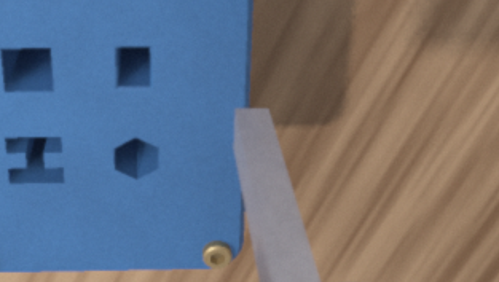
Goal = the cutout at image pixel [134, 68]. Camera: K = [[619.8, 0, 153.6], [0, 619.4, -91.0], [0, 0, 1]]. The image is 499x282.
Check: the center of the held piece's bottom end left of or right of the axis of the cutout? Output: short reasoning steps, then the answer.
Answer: Tip at [250, 128], cutout at [134, 68]
Gap along the axis ≈ 18.8 mm
Pushed straight in, it lands at [233, 60]
Its miss has a component of 100.2 px right
Scale that way ≈ 5.65 px/mm
Offset = 100.2 / 5.65 = 17.7 mm
Final answer: Right
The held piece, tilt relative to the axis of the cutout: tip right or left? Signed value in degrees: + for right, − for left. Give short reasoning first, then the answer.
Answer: Tip at [250, 128]
20 mm back along its center line: [277, 237]
If it were straight, that would be at [277, 237]
The difference has a component of 0.3 px left
At about 8.55 px/mm, that's 0.3 / 8.55 = 0.0 mm
Its tail end leans asin(0.0 / 20) = 0° that way
Final answer: 0
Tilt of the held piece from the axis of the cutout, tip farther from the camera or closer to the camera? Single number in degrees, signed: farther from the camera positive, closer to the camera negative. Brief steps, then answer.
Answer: If it were straight, the held piece would be seen about 38° from end-on
It's seen about 38° from end-on
Its tail end leans 38 - 38 = 0°
Final answer: 0
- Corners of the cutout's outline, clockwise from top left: [116, 48], [150, 48], [150, 87], [118, 88]
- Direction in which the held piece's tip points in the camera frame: [-0.01, -0.31, 0.95]
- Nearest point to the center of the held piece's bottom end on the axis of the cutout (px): [131, 137]
